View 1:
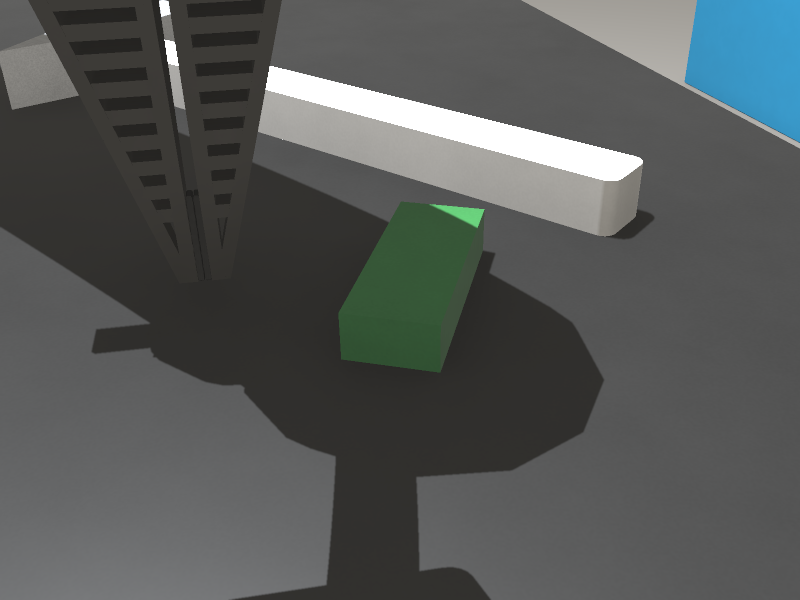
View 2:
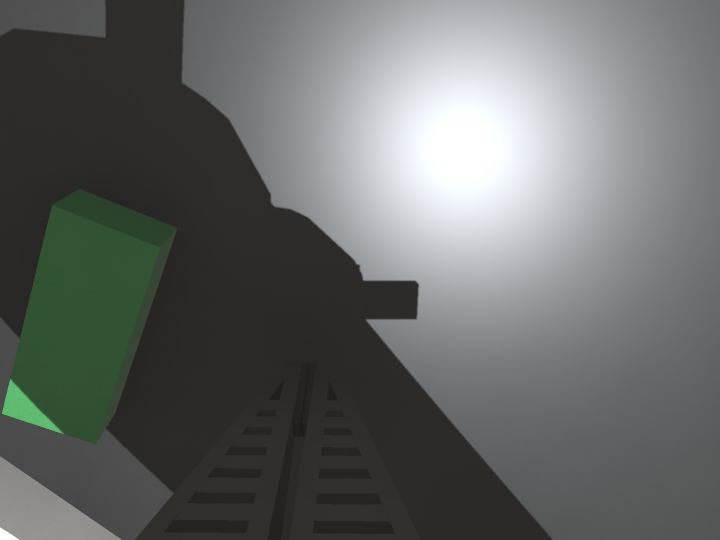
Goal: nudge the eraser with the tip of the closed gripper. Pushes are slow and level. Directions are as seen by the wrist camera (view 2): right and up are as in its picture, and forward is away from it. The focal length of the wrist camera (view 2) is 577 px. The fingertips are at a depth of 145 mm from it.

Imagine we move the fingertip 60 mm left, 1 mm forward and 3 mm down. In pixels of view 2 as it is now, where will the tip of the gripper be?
(72, 378)

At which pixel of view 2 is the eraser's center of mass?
(87, 322)

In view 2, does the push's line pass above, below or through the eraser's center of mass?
Below it

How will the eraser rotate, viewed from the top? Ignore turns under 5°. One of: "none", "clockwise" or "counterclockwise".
clockwise

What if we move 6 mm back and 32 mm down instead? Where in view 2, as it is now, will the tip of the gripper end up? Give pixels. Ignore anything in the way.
(308, 505)
